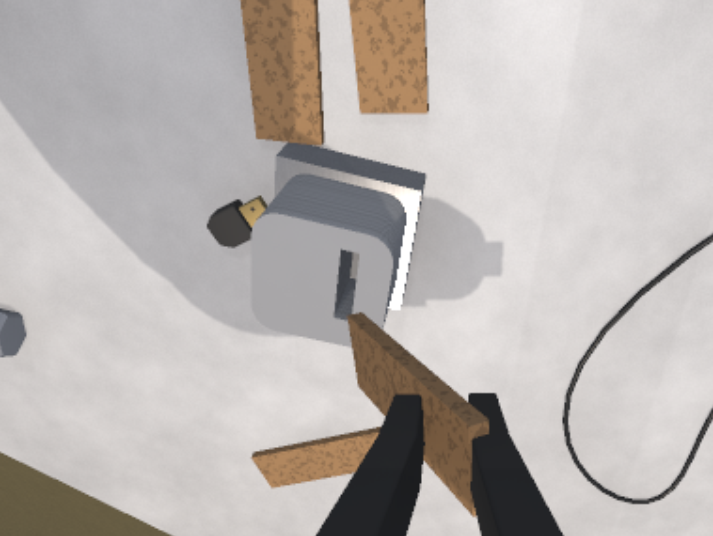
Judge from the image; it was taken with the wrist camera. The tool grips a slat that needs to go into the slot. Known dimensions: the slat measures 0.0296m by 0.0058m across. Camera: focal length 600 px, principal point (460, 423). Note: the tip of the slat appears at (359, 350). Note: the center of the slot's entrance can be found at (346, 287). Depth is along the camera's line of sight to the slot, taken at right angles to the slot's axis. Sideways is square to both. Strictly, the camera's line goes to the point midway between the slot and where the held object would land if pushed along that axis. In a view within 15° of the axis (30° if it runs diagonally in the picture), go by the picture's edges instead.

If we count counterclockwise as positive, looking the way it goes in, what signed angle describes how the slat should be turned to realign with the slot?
-14°

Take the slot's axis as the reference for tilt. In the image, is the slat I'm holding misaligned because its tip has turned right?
No

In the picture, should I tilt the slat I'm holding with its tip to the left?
No

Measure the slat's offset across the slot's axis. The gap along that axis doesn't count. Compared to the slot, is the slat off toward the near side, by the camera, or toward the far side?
Toward the far side, 8.1 mm.

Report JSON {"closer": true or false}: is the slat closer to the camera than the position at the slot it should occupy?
{"closer": false}

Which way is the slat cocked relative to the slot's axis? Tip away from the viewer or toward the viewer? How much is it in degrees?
Away, 22 deg

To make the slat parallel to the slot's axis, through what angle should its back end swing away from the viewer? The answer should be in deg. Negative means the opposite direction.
+22
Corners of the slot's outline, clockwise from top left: (340, 249), (359, 253), (351, 321), (333, 317)
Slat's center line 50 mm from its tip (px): (413, 403)
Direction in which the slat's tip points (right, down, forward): [-0.47, -0.44, 0.77]
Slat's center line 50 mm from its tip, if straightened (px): (332, 434)
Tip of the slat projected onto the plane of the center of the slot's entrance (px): (370, 315)
